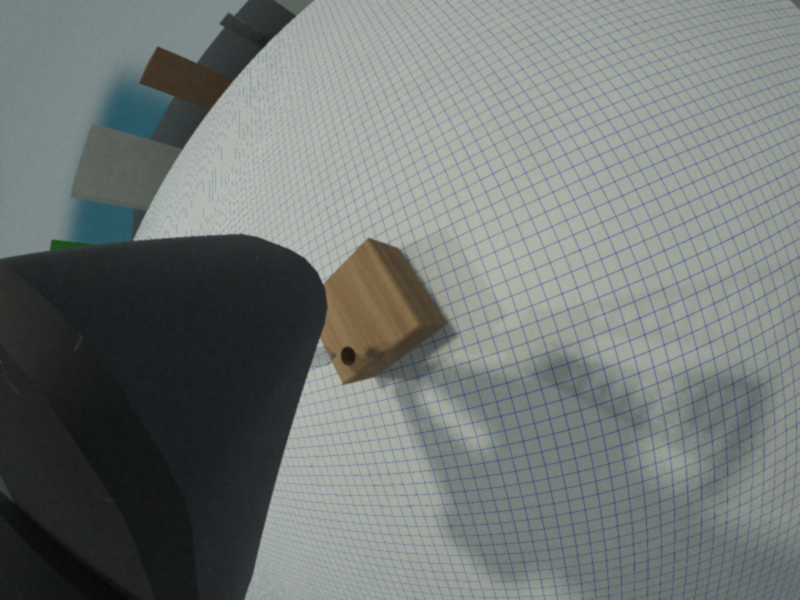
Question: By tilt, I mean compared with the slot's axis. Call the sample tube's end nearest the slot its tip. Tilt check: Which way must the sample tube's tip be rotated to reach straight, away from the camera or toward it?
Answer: The tip must be rotated 7° toward the camera.
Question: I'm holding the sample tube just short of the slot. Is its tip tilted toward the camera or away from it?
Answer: Away from the camera.
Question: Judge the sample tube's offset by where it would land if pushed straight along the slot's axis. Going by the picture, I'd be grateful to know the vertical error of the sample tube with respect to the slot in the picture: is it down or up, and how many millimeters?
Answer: Up, 1 mm
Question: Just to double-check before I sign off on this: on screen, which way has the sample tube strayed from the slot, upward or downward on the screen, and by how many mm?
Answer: Upward, 1 mm
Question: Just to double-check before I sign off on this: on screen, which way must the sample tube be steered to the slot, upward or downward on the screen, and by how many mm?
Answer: Downward, 1 mm
